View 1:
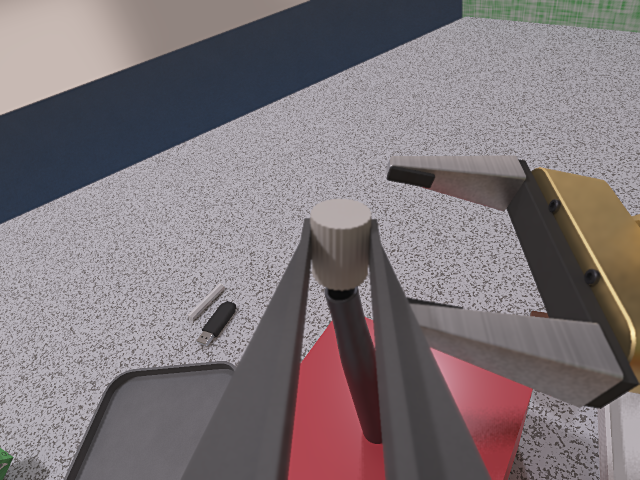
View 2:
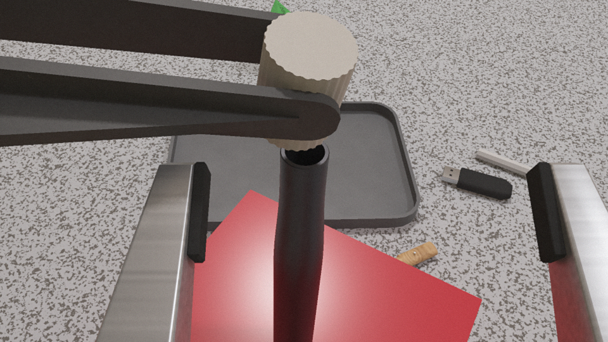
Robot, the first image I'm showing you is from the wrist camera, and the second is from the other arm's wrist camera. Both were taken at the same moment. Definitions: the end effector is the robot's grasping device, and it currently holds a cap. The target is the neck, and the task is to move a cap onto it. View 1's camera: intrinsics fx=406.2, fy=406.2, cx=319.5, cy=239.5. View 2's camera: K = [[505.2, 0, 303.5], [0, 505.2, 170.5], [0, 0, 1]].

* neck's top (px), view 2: (304, 151)
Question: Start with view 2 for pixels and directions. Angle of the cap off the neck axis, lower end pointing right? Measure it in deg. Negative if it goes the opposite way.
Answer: -8
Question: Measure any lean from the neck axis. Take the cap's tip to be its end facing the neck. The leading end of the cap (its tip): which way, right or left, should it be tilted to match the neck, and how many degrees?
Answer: Right, 8°
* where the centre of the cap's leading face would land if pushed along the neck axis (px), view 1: (346, 296)
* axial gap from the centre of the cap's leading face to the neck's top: 12.3 mm
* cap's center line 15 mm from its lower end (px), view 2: (305, 71)
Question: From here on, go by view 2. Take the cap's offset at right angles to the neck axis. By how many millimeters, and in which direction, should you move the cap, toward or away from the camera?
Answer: 2.0 mm away from the camera
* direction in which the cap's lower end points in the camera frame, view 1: [0.01, 0.83, 0.55]
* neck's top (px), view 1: (341, 289)
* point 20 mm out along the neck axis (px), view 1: (330, 248)
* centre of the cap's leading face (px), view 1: (339, 272)
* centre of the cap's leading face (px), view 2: (292, 117)
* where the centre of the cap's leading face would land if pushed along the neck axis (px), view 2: (291, 156)
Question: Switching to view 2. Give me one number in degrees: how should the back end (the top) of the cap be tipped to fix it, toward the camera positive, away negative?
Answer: -10°
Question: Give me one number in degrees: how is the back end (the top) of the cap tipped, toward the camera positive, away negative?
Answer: +10°
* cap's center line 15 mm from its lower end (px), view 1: (340, 233)
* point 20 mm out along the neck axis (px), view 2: (309, 85)
